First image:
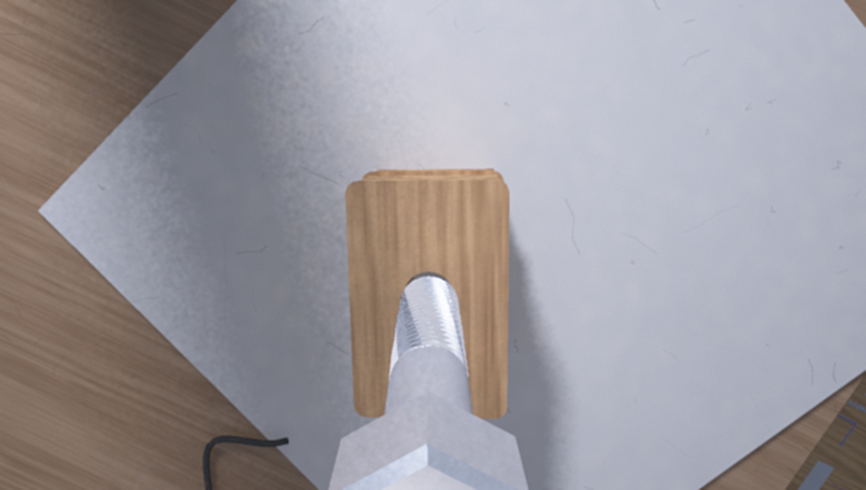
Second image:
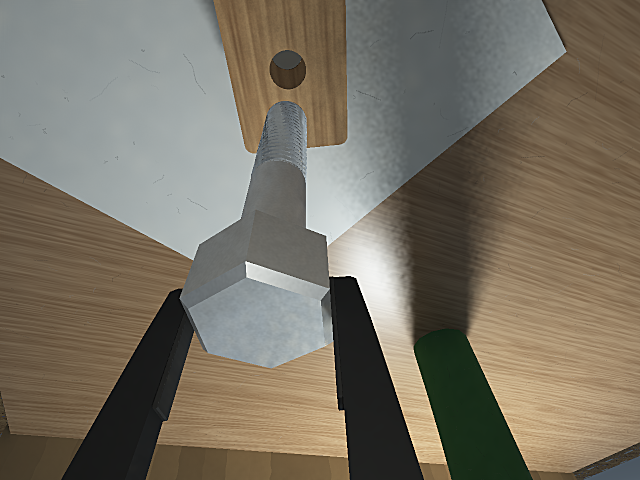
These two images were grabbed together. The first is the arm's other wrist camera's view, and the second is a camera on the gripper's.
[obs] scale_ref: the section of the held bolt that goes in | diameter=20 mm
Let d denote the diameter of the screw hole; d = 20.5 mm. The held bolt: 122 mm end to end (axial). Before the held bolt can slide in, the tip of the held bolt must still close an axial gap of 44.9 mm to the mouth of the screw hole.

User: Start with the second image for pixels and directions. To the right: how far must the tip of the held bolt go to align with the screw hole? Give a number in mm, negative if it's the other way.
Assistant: 2.2
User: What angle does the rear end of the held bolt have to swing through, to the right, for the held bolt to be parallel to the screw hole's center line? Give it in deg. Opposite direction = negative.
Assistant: 3.5
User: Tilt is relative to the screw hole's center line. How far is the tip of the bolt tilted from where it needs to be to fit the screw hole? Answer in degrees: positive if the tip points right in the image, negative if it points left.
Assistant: +3.5°
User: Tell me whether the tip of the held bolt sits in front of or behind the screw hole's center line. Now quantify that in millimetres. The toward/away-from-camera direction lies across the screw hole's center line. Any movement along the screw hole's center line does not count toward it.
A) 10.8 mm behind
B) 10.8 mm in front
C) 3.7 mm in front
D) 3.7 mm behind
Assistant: A
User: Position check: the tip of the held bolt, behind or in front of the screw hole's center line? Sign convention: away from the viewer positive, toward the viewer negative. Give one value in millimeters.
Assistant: 10.8
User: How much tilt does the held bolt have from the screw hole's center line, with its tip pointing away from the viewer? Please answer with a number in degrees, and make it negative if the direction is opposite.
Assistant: 1.2
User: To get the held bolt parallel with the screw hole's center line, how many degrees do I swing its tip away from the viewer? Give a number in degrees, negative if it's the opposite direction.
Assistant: -1.2
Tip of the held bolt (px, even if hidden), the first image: [428, 303]
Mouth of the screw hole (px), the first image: [428, 295]
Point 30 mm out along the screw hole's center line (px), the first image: [423, 319]
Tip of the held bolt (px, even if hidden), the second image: [286, 120]
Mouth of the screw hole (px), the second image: [287, 70]
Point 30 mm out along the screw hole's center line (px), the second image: [289, 87]
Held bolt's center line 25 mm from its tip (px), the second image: [283, 142]
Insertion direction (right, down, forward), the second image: [-0.08, -0.64, 0.76]
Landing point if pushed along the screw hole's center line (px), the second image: [285, 90]
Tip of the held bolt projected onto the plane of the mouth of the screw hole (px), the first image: [435, 270]
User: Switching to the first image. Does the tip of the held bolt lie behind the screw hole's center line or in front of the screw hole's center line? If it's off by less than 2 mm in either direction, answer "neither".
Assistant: In front
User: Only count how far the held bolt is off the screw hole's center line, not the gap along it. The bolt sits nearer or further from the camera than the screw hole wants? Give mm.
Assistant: Nearer, 11.0 mm.
